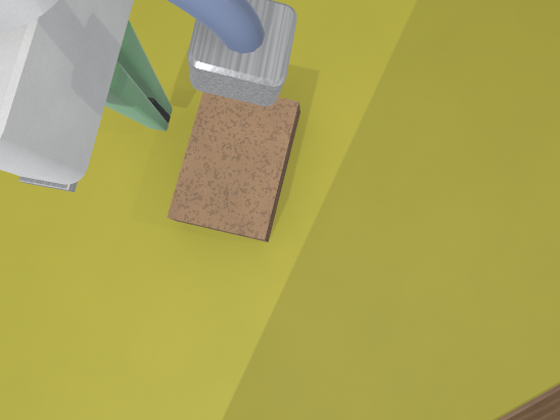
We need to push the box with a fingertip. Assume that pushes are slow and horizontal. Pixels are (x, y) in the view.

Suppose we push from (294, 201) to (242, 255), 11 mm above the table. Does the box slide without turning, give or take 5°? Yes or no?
No
